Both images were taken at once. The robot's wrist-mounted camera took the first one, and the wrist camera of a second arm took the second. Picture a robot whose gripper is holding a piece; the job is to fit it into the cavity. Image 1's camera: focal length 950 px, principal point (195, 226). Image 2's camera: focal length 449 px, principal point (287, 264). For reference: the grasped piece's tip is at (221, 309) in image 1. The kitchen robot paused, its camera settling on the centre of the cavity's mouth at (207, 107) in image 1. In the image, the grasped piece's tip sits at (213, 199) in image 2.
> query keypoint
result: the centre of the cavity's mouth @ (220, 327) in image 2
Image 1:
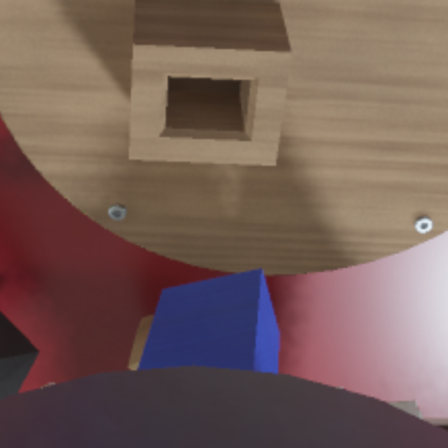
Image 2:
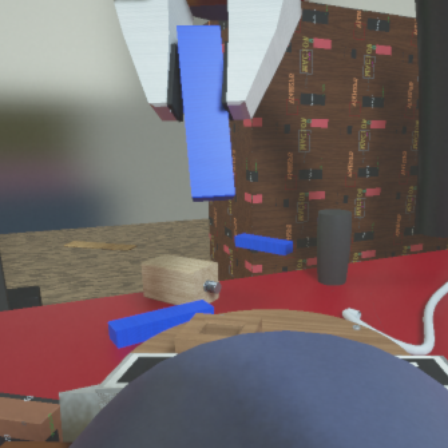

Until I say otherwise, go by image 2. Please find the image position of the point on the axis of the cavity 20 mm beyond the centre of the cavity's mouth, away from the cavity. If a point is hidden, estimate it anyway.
(219, 289)
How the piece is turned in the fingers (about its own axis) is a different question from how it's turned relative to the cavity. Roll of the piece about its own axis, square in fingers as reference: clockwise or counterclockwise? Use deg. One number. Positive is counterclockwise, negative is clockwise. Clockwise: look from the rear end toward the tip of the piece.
16
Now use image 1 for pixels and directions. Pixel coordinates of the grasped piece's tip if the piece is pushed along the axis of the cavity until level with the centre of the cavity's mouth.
(206, 126)
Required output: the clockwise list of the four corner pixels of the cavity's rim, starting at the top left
(168, 79), (251, 83), (245, 135), (164, 131)
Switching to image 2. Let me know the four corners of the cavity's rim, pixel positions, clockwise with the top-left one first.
(206, 320), (242, 323), (235, 335), (197, 331)
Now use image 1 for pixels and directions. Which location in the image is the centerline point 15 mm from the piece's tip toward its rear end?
(214, 348)
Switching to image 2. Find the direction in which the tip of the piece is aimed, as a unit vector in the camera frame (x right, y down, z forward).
[0.09, 1.00, 0.01]
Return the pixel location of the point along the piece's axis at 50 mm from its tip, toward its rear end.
(203, 85)
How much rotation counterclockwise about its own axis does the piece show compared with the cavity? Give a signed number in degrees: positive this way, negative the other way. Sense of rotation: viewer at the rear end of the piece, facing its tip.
20
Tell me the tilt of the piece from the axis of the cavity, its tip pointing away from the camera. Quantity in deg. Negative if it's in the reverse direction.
-18
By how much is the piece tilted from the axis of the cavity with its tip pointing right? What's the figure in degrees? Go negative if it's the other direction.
3
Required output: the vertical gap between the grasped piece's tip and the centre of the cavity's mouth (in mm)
64.4 mm
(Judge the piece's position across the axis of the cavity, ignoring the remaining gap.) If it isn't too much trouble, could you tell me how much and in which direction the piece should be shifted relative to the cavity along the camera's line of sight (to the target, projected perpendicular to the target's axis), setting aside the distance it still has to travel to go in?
4.7 mm away from the camera
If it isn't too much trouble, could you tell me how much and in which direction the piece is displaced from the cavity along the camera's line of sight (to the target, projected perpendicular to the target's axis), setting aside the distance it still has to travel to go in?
4.7 mm toward the camera
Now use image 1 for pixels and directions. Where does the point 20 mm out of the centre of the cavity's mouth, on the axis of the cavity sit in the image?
(211, 154)
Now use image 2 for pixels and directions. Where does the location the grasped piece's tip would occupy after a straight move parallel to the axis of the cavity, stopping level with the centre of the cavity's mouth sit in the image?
(217, 331)
